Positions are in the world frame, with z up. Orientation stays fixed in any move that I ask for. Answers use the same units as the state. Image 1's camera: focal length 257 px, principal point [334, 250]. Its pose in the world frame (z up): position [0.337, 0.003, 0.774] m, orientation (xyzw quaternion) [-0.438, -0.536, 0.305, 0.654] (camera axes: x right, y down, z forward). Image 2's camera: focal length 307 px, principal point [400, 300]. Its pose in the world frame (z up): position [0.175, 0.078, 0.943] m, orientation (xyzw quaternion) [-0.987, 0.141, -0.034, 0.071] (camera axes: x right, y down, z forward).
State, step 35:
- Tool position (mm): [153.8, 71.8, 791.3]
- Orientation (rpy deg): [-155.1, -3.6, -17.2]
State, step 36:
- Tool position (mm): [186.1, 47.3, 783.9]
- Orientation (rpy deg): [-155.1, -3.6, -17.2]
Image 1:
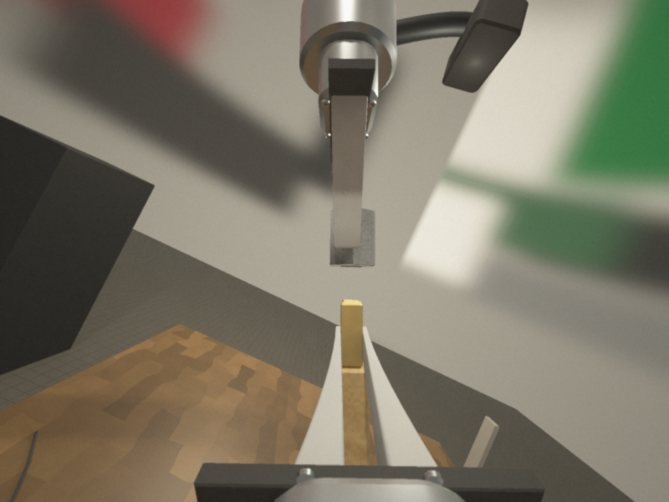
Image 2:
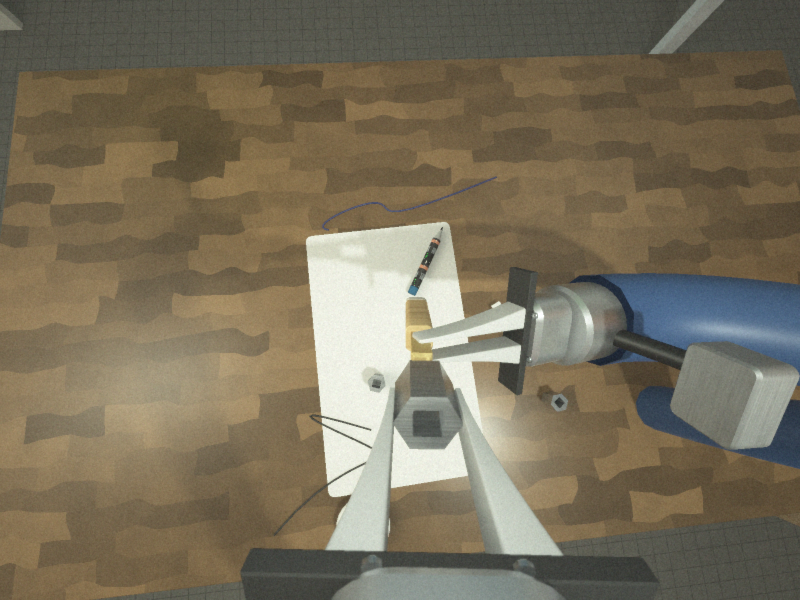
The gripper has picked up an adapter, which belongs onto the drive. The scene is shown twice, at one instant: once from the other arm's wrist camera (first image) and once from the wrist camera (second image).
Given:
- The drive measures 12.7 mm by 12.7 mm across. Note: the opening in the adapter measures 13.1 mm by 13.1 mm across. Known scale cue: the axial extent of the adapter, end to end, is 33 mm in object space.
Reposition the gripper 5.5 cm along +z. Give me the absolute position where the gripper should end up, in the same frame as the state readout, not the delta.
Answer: [186.1, 47.3, 838.9]
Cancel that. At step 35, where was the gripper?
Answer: [153.8, 71.8, 791.3]
